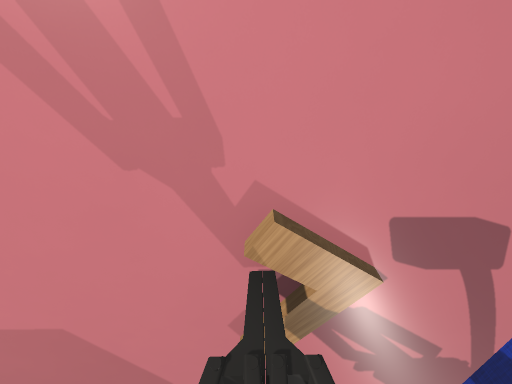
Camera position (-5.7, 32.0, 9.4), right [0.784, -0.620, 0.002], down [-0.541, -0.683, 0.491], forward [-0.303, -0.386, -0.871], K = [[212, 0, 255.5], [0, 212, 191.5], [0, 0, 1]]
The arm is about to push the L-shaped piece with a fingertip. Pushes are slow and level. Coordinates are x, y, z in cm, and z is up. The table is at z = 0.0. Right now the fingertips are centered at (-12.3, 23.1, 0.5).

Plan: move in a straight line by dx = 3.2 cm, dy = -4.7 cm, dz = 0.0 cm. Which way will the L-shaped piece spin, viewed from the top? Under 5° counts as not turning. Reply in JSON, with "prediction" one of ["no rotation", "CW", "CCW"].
{"prediction": "CW"}
